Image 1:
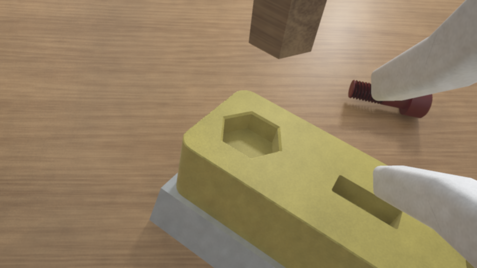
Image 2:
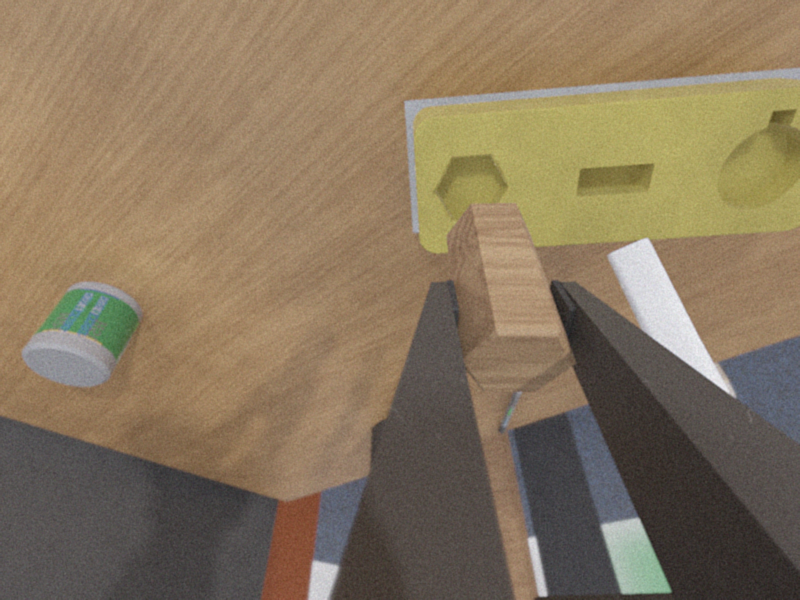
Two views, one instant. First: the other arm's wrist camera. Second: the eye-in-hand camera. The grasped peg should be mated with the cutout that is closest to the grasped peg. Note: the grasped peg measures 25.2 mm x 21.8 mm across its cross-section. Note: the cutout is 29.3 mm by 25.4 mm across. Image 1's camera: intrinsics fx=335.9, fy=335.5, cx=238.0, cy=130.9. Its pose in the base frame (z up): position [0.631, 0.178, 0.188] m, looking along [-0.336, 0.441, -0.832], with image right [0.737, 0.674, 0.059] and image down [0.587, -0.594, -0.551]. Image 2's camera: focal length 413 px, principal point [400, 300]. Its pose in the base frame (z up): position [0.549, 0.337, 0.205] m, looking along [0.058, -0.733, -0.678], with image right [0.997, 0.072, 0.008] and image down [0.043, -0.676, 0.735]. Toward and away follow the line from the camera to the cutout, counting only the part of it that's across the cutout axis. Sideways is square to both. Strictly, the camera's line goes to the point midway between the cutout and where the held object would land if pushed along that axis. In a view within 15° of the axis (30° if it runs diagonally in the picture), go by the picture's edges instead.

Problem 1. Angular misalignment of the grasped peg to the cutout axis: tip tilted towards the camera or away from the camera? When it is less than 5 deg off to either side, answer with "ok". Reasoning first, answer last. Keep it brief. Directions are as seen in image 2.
Tip at [487, 233]
30 mm back along its center line: [504, 303]
If it were straight, that would be at [509, 281]
The difference has a component of 19.9 px away from the camera
At about 3.44 px/mm, that's 19.9 / 3.44 = 5.8 mm
Its back end leans asin(5.8 / 30) = 11° that way, so its tip points towards the camera
Final answer: towards
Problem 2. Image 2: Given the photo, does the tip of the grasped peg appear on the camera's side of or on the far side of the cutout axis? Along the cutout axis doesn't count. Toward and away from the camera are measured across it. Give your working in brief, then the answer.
Image 2: tip at [487, 233], cutout at [471, 190]
Image 1: tip at [280, 38], cutout at [251, 133]
Let g be the gap along the axis, d the offset away from image 2's camera, and s the offset to the right in image 2
s ≈ -0.9 mm
In image 2 it looks 13.5 mm out along the axis: 0.32 g + 0.95 d + 0.01 s = 13.5
In image 1 it looks 35.7 mm out along the axis: 0.75 g - 0.66 d + 0.06 s = 35.7
Solving: g = 46.4 mm, d = -1.4 mm
Final answer: camera's side
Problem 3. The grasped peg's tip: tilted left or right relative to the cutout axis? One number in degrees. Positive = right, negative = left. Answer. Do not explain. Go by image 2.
6
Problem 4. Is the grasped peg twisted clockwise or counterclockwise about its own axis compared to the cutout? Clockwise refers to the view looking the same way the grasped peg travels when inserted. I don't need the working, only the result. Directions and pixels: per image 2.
clockwise
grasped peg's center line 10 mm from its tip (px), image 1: [285, 13]
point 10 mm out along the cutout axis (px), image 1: [257, 116]
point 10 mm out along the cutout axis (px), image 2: [475, 198]
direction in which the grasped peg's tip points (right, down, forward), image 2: [0.02, -0.70, 0.72]
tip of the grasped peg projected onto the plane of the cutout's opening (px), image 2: [468, 188]
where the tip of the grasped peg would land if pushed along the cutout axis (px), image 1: [250, 130]
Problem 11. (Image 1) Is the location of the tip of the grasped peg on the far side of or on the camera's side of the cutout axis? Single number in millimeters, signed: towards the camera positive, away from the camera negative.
-1.4
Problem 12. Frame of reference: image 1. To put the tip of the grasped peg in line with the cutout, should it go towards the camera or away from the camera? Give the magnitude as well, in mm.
towards, 1.4 mm
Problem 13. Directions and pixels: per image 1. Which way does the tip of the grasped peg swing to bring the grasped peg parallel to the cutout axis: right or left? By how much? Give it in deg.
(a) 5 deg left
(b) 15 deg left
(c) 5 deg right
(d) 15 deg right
a
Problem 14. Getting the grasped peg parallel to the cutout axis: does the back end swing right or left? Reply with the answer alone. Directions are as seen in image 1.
right
